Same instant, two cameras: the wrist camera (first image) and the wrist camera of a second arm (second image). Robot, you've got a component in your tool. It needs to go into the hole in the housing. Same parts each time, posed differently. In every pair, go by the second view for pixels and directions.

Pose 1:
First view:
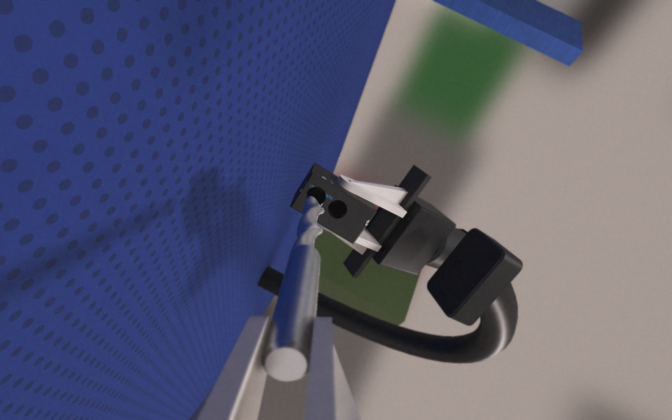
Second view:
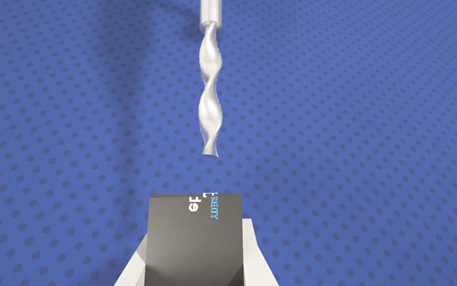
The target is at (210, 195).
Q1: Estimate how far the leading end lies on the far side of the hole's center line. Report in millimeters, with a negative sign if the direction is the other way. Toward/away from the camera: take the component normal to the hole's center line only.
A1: 0.0
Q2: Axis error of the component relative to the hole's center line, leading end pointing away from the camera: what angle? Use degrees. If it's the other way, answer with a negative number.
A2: 0
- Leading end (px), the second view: (210, 156)
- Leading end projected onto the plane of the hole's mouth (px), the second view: (210, 195)
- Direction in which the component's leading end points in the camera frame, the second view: [0.01, 0.97, -0.24]

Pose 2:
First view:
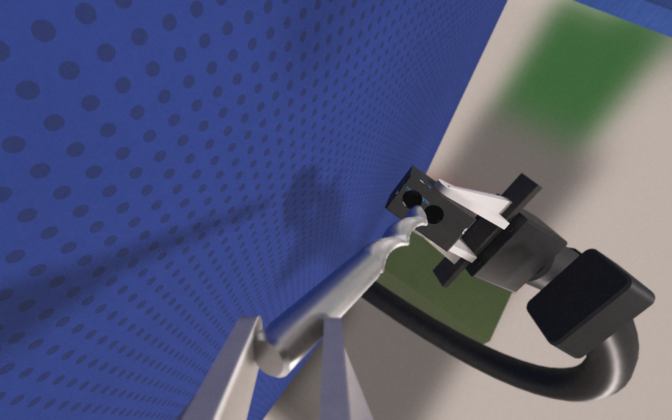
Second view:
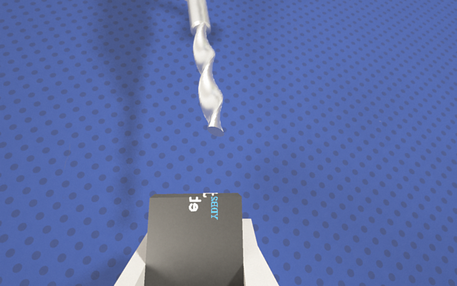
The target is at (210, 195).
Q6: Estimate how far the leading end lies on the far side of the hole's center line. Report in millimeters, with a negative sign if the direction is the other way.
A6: -5.7
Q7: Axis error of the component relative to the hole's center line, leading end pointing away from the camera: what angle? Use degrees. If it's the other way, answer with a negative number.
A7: -14
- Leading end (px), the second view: (216, 131)
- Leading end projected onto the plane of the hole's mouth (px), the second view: (216, 195)
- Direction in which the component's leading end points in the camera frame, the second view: [0.15, 0.88, -0.45]

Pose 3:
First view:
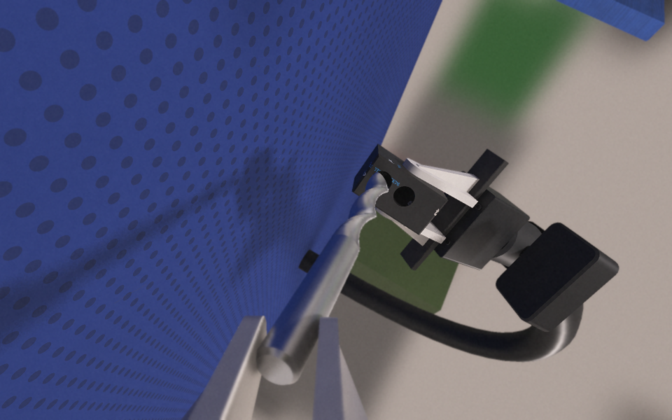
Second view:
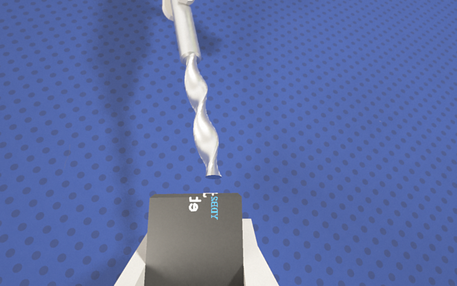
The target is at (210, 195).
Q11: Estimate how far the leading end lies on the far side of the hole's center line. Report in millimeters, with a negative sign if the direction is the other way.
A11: +1.6
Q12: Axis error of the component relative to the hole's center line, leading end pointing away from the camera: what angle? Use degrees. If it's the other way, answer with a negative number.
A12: -8
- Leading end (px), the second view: (213, 177)
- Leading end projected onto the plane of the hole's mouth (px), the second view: (213, 195)
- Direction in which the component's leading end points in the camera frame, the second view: [0.21, 0.91, -0.36]
